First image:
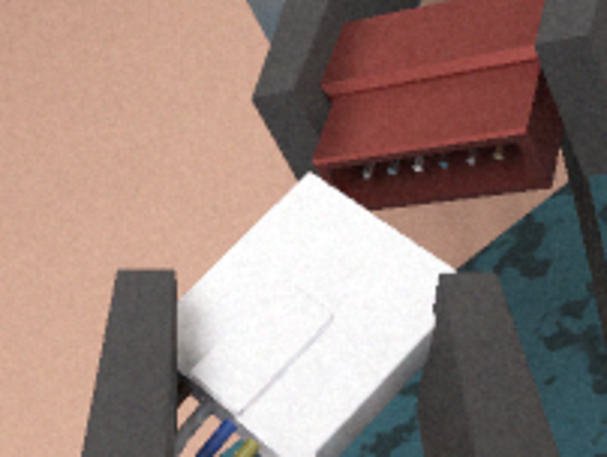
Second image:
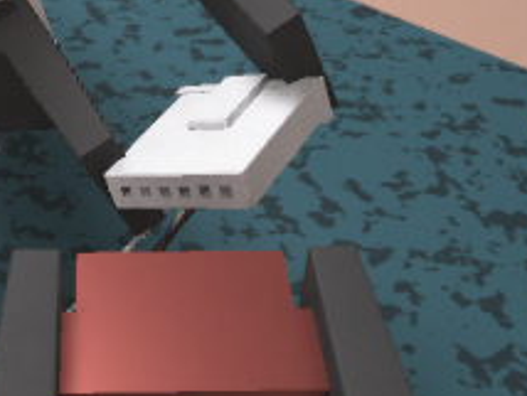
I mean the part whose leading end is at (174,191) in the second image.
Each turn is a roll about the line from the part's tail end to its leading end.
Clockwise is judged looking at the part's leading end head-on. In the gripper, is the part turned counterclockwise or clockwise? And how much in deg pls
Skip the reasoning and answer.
17 degrees clockwise
